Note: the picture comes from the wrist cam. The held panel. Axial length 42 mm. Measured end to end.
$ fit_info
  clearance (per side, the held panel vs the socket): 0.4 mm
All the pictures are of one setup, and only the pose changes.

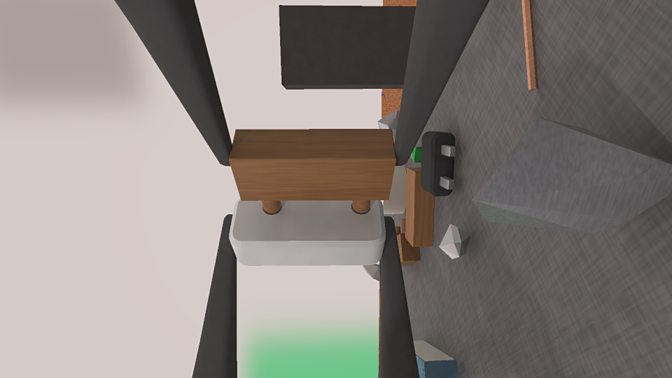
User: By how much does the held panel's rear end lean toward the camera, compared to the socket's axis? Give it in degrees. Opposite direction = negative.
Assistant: 0
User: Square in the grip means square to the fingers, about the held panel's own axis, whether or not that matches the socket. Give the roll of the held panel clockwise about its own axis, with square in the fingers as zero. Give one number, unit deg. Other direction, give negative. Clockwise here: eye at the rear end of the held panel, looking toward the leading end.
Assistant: 0
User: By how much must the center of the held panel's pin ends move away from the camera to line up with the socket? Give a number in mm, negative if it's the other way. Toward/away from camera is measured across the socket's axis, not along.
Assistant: 0.0
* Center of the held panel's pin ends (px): (316, 206)
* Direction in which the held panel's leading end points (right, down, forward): [-0.01, 0.62, 0.78]
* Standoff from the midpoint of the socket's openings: 0.1 mm

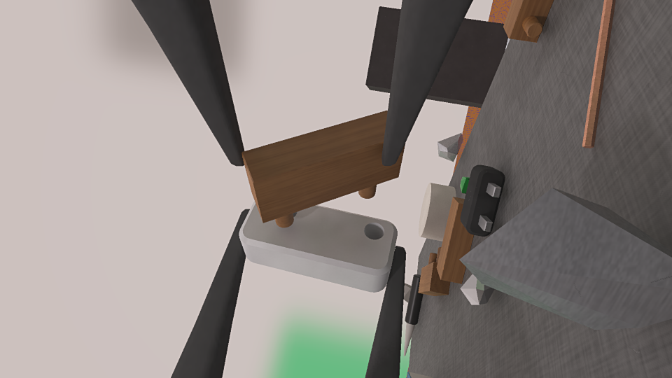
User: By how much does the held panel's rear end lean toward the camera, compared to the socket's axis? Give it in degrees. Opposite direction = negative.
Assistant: 0
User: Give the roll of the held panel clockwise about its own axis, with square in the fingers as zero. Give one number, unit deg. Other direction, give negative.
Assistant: -23
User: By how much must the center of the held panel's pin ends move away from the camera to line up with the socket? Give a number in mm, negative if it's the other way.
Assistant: -6.8
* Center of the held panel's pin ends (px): (327, 206)
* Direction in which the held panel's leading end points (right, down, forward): [-0.01, 0.62, 0.78]
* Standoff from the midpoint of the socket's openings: 2.3 mm

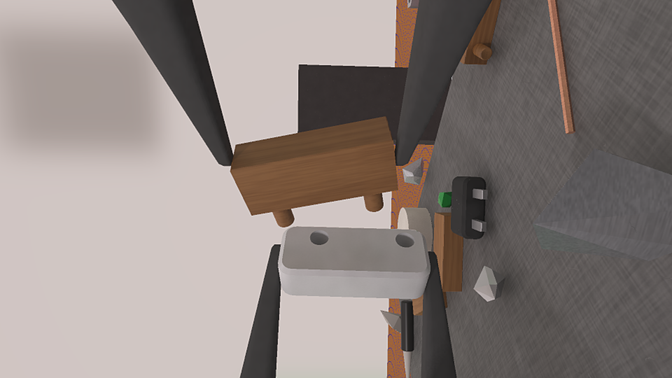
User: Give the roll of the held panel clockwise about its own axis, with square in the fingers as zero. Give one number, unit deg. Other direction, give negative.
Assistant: -3
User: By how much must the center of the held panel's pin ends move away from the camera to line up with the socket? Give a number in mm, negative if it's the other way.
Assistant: -1.0
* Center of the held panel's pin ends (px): (330, 213)
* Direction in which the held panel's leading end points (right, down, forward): [0.18, 0.71, 0.68]
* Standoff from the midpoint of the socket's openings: 15.9 mm

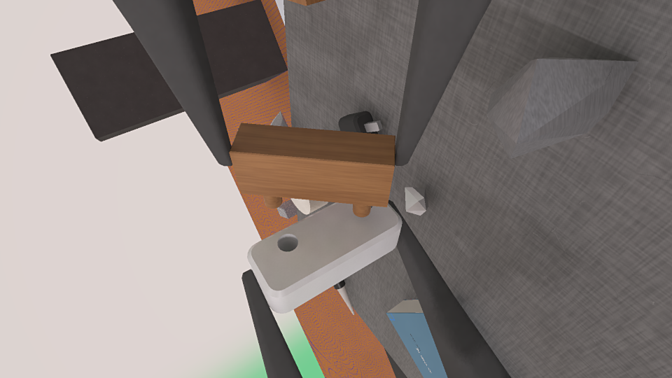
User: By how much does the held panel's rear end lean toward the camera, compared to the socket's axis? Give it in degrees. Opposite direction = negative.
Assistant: 0
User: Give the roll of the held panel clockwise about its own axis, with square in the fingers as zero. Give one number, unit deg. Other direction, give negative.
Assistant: +7
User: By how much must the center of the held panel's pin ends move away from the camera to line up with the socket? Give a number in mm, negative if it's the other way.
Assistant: -7.5
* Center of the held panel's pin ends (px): (317, 206)
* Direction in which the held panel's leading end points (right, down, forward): [-0.01, 0.62, 0.78]
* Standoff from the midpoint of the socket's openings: 2.1 mm

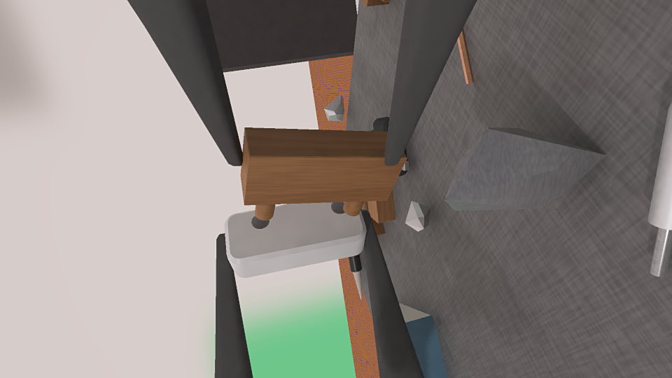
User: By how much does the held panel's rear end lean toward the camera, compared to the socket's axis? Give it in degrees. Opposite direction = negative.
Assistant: -9
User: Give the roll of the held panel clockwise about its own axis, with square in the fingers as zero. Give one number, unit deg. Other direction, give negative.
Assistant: -14
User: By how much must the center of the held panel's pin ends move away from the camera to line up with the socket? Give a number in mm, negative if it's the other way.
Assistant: +11.6
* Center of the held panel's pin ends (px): (309, 212)
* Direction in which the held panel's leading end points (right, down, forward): [-0.23, 0.69, 0.69]
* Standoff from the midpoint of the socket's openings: 19.9 mm

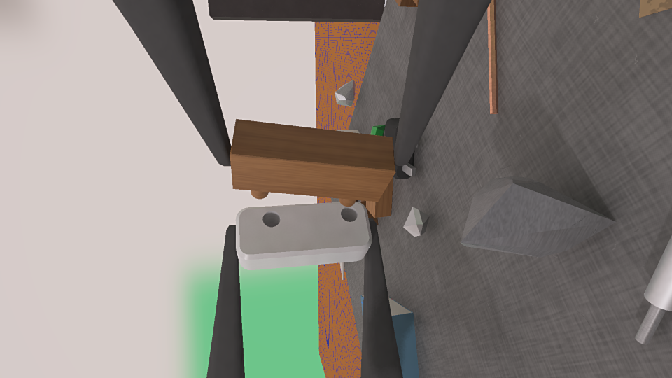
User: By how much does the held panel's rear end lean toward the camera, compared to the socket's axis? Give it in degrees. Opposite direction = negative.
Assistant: -1
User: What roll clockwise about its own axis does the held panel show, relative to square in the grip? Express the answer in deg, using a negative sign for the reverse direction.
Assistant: +1
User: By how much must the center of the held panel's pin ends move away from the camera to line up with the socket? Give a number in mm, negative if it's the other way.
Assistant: +1.4
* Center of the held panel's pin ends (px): (304, 195)
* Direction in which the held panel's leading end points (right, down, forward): [-0.18, 0.48, 0.86]
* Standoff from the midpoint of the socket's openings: 25.1 mm
